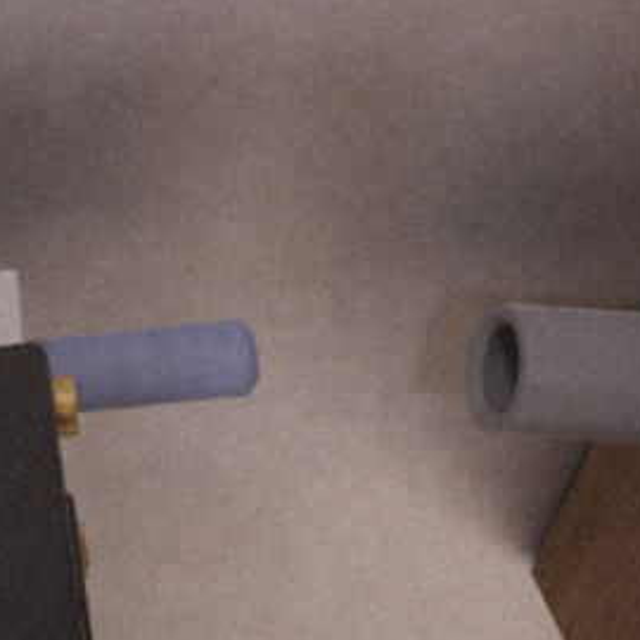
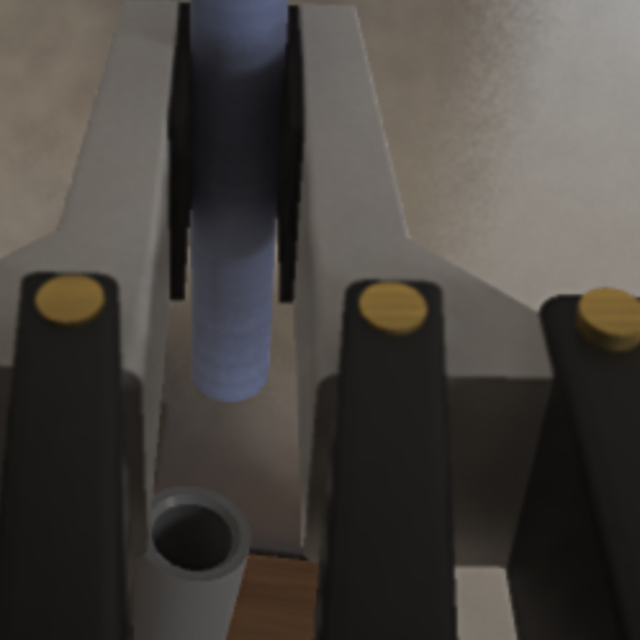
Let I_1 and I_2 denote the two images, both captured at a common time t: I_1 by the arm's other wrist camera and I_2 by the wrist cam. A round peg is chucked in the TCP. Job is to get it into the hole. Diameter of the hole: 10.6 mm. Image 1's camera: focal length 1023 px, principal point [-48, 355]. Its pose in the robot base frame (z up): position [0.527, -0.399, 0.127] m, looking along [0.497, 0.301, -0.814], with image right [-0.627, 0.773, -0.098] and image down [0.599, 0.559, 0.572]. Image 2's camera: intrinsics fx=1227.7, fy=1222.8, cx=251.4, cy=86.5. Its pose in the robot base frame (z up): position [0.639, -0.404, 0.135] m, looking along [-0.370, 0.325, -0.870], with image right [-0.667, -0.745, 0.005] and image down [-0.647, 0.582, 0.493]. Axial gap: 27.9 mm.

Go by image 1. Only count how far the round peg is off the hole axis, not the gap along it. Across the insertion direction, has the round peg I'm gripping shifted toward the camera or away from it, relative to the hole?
It has shifted toward the camera.

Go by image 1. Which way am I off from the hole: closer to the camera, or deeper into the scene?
Closer to the camera.

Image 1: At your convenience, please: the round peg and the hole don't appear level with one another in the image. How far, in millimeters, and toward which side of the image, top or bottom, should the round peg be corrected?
Toward the top, 0.6 mm

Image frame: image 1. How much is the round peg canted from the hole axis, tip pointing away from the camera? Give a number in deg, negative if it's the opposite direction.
-0.4

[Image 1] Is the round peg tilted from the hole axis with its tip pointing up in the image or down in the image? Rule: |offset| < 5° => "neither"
up

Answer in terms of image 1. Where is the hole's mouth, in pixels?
[493, 368]

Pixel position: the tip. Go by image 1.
[252, 356]

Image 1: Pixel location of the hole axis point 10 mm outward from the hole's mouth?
[405, 361]

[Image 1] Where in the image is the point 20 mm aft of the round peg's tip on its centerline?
[82, 373]

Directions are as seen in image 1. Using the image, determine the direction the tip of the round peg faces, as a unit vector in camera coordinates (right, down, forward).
[0.99, -0.10, -0.08]

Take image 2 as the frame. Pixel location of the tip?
[229, 378]

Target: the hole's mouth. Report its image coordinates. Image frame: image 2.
[193, 531]

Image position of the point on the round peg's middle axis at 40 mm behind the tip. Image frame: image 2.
[236, 103]

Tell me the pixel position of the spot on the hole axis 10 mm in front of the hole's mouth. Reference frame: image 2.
[205, 477]

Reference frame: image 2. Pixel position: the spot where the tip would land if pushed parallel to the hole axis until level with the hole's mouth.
[192, 538]

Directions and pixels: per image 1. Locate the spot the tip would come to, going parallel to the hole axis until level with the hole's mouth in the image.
[496, 373]

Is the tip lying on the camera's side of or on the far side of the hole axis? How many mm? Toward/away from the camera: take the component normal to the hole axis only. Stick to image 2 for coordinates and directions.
camera's side, 1.1 mm

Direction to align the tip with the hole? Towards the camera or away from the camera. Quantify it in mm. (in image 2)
away, 1.1 mm
